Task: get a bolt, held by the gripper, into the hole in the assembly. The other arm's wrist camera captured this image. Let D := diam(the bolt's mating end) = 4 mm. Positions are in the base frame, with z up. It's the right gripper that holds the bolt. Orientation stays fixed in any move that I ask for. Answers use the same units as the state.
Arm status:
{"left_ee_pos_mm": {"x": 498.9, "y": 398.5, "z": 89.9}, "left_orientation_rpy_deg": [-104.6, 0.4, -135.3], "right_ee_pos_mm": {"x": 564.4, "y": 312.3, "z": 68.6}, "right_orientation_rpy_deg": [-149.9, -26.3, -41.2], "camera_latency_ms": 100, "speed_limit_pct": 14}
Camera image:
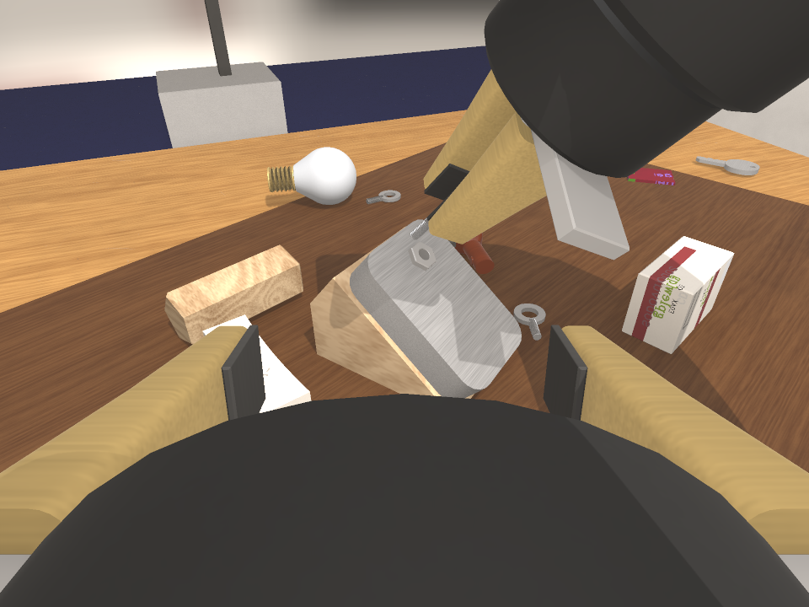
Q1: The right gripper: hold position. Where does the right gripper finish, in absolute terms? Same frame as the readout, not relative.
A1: {"x": 564.4, "y": 312.3, "z": 68.6}
